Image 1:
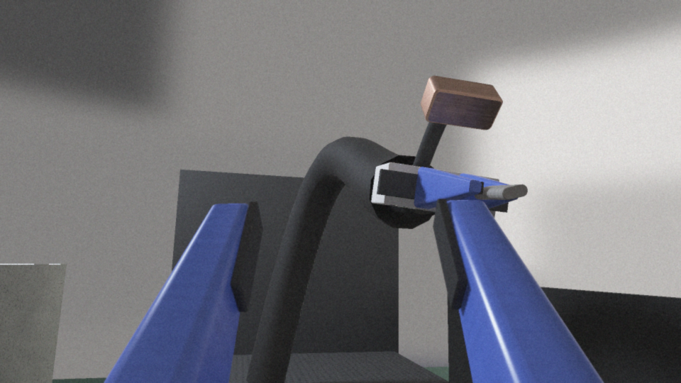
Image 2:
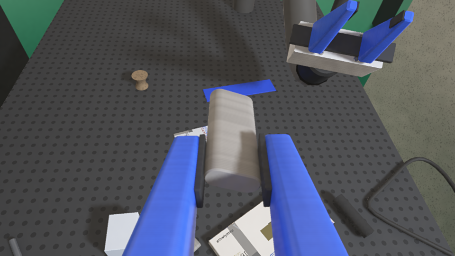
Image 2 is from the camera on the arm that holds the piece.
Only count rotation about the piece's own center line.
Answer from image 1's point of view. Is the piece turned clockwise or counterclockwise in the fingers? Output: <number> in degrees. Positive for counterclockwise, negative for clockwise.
20
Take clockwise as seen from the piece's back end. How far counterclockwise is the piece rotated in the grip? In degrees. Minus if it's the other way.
-20
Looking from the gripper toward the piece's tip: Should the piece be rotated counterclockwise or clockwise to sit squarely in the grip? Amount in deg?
counterclockwise, 20 deg
